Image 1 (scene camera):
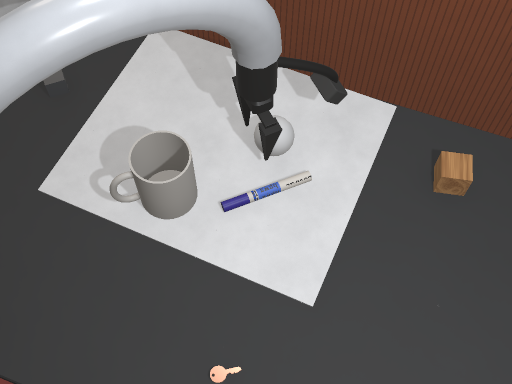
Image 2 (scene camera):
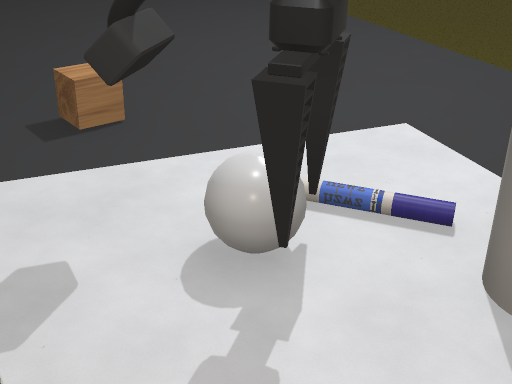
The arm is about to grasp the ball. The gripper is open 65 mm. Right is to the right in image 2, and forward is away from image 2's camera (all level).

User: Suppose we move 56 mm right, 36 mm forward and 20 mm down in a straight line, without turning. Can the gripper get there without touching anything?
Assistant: No
